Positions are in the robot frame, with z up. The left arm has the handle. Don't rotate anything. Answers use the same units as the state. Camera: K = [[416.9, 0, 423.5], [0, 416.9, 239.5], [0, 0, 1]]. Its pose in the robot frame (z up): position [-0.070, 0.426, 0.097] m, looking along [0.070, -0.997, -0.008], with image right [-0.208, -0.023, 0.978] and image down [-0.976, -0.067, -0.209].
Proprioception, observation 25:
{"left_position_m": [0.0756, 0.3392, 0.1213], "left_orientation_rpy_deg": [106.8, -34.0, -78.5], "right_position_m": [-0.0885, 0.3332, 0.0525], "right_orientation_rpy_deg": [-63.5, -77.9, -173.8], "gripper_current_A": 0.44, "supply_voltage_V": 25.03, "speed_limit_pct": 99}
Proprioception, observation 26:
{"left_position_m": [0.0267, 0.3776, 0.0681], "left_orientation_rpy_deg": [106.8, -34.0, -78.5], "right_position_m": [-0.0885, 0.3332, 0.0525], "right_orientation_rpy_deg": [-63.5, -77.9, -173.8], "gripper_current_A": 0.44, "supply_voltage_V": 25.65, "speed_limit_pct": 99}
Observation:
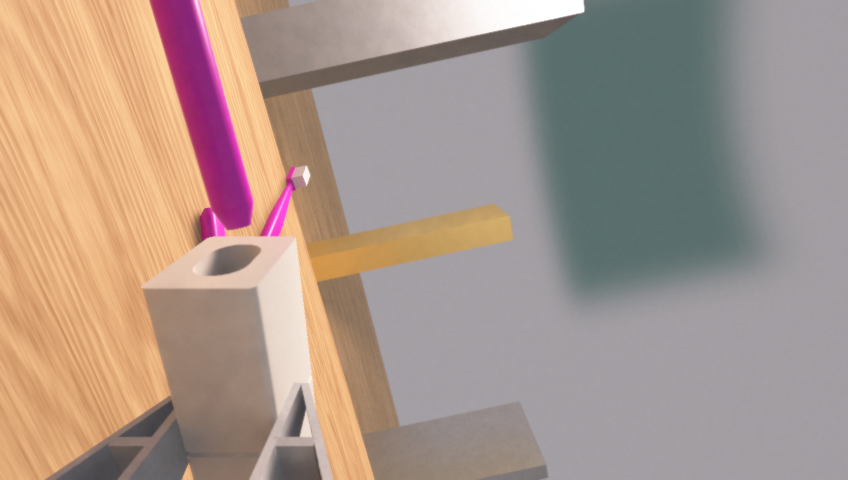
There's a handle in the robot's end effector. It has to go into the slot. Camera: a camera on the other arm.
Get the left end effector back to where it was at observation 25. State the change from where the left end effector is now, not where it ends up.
[0.0489, -0.0384, 0.0532]
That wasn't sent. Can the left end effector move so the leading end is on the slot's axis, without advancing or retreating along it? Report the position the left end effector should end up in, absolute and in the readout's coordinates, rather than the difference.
[0.0279, 0.3765, 0.0648]
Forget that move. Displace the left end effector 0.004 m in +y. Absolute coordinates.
[0.0267, 0.3816, 0.0681]
